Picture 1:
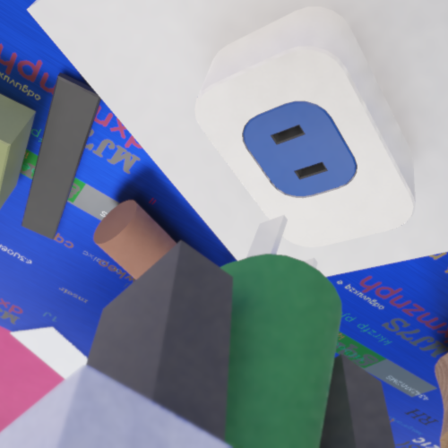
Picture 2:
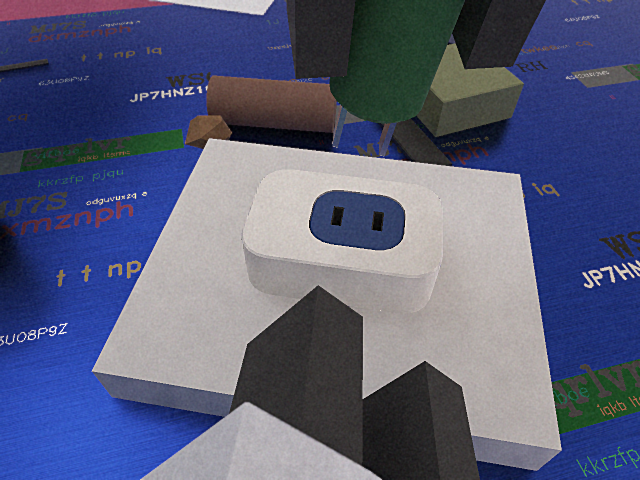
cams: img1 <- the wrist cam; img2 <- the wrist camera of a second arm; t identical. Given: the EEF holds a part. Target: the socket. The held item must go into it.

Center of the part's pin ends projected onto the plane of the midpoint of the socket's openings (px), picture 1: [302, 158]

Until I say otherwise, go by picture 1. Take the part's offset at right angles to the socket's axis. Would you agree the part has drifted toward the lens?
No

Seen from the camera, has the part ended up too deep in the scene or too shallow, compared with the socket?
Too deep
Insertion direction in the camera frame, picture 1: [0.22, -0.70, 0.68]
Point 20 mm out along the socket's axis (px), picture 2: [362, 170]
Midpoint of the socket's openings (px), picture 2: [357, 218]

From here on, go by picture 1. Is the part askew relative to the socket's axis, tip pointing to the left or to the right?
Right

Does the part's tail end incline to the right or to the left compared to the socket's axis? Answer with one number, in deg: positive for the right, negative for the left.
-5
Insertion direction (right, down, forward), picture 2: [-0.01, 0.65, 0.76]
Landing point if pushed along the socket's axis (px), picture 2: [351, 217]

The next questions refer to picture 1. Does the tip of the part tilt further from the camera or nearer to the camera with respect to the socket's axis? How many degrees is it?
Further, 8°

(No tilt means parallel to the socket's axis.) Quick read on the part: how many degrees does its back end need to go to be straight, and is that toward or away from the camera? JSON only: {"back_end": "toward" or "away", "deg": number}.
{"back_end": "away", "deg": 8}
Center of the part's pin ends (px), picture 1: [289, 242]
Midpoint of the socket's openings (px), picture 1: [299, 153]

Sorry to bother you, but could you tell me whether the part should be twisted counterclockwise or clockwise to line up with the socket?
Clockwise

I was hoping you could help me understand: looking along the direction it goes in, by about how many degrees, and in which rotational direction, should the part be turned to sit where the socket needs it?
5° clockwise

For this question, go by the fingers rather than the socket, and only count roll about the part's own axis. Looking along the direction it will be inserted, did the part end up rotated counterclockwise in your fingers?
No

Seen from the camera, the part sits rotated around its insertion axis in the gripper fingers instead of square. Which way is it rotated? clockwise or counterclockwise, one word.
clockwise
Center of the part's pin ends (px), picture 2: [358, 144]
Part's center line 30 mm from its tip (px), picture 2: [390, 40]

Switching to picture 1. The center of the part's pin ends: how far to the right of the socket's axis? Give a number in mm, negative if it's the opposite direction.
1.0
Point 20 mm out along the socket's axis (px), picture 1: [290, 208]
